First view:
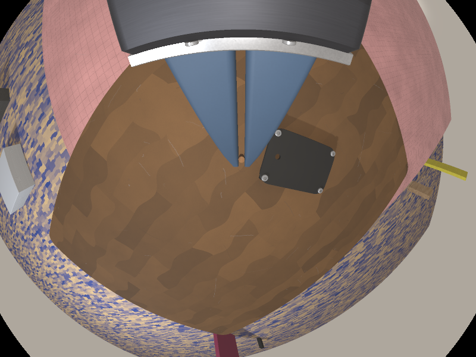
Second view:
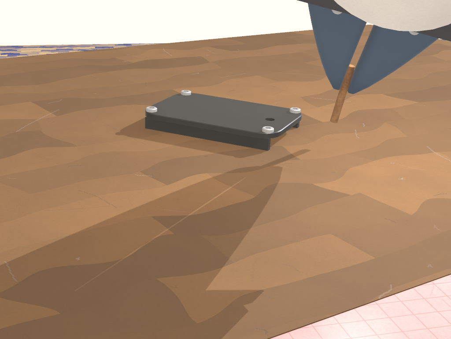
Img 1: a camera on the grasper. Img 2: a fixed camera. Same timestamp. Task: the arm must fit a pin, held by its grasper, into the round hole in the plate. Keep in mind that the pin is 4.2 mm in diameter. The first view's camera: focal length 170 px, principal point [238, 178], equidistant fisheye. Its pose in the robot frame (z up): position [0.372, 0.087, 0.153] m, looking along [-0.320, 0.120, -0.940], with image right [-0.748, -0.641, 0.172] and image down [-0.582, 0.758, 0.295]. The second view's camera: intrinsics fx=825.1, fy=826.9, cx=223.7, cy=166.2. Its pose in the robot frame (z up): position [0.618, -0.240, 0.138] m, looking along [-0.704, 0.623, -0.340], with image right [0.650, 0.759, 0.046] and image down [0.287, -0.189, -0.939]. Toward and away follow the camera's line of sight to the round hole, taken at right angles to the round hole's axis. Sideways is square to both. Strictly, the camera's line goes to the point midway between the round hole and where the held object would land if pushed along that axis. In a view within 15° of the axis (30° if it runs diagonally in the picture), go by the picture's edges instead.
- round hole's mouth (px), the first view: [278, 156]
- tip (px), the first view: [241, 156]
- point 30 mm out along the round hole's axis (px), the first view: [293, 163]
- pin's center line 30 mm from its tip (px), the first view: [241, 159]
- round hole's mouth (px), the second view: [269, 119]
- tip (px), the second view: [333, 121]
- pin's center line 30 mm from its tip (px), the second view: [349, 70]
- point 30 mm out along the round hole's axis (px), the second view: [273, 65]
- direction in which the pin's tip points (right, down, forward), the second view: [-0.22, 0.87, 0.45]
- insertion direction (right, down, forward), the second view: [-0.05, 0.94, 0.34]
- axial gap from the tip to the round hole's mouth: 3 mm
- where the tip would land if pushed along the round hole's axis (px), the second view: [333, 125]
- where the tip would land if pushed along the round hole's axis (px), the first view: [240, 155]
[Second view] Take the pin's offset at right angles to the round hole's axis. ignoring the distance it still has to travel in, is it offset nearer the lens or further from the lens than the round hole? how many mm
nearer the lens, 3 mm
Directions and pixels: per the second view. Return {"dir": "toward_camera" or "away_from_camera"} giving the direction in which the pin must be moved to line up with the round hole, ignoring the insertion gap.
{"dir": "away_from_camera"}
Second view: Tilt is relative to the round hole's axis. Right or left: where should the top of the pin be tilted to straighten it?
left
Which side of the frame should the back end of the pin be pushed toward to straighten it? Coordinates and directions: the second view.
Left
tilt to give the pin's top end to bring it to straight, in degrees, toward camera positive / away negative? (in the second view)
-6°
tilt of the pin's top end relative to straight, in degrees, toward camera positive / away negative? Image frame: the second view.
+6°
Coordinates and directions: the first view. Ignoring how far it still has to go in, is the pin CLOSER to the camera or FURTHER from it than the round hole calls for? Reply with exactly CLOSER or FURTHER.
CLOSER
